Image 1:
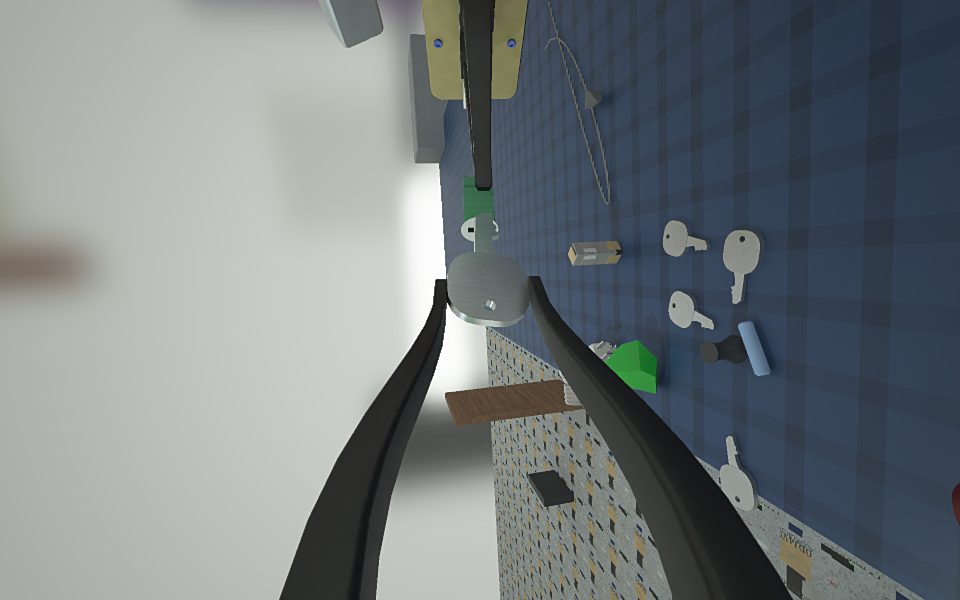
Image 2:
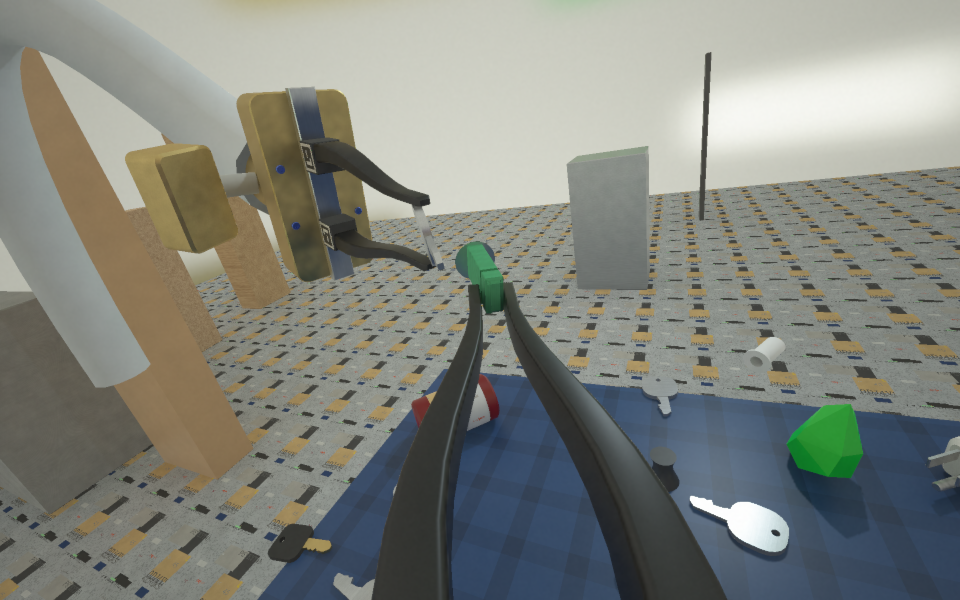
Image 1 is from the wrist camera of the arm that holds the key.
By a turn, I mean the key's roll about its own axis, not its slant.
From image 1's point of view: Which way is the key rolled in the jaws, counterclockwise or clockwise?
clockwise
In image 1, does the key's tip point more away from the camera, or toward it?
away
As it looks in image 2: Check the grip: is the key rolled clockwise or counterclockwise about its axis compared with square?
counterclockwise
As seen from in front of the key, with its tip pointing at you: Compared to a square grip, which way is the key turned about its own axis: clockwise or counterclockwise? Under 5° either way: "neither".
counterclockwise
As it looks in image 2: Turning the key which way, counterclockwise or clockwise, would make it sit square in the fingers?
clockwise
